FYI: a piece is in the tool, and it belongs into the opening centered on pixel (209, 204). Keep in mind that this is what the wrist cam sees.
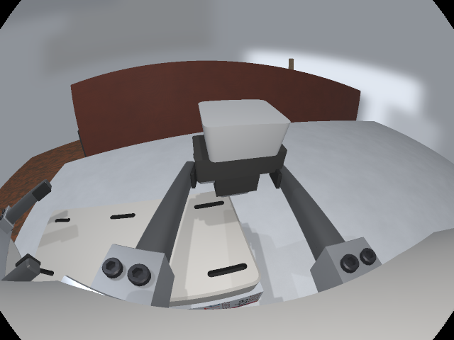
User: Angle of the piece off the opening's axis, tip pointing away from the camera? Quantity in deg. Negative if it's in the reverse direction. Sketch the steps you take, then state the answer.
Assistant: Tip at (234, 193)
50 mm back along its center line: (239, 126)
If it were straight, that would be at (239, 122)
The difference has a component of 3.2 px toward the camera
At about 0.71 px/mm, that's 3.2 / 0.71 = 4.5 mm
Its back end leans asin(4.5 / 50) = 5° that way, so its tip points away from the camera
So: 5
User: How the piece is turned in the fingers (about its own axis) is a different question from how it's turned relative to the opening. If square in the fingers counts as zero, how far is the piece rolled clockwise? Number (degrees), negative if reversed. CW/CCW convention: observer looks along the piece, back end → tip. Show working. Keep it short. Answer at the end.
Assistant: Across its tip, its midline runs from (220, 195) to (247, 191)
Square in the fingers, that would run from (220, 193) to (248, 193)
So it's rolled about 12° counterclockwise
So: -12
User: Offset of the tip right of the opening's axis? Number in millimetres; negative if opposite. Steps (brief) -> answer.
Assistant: Tip at (234, 193), opening at (209, 204)
Gap along the axis ≈ 8.2 mm
Pushed straight in, it lands at (233, 201)
Its miss has a component of 24.6 px right
Scale that way ≈ 1.42 px/mm
Offset = 24.6 / 1.42 = 17.3 mm
So: 17.3
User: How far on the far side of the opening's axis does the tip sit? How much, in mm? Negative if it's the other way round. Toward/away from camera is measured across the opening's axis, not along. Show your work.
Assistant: Tip at (234, 193), opening at (209, 204)
Gap along the axis ≈ 8.2 mm
Pushed straight in, it lands at (233, 201)
Its miss has a component of 3.2 px away from the camera
Scale that way ≈ 1.04 px/mm
Offset = 3.2 / 1.04 = 3.1 mm
So: 3.1
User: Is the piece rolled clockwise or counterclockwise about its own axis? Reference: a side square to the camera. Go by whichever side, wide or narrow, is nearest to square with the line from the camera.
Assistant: Counterclockwise
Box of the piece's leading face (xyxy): [219, 189, 248, 197]
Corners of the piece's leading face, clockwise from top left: (219, 194), (247, 189), (248, 193), (220, 197)
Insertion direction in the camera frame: [-0.02, 0.81, 0.59]
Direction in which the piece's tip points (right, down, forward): [-0.02, 0.75, 0.66]
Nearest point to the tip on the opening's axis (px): (208, 196)
